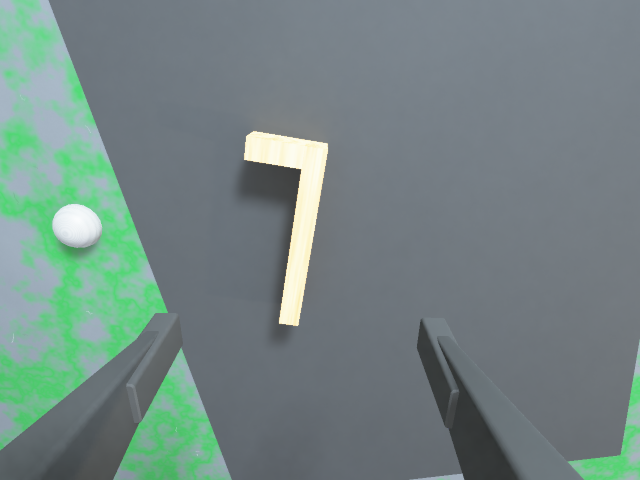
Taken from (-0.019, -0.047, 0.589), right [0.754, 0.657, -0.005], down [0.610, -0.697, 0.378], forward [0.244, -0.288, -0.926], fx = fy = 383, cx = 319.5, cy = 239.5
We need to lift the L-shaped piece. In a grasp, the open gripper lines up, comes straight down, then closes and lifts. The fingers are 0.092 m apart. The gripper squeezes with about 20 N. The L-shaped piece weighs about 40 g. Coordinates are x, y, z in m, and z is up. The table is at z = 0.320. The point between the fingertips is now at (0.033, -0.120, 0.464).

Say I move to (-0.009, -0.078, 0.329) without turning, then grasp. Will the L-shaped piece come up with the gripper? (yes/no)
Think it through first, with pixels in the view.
Open fingertips: (232, 131) and (372, 134)
Their height above the table: 0.009 m
Way in: clear.
The fingers overlap it by 0.019 m from their tips.
They only catch its edge, so the first finger pushes it aside.
Answer: no
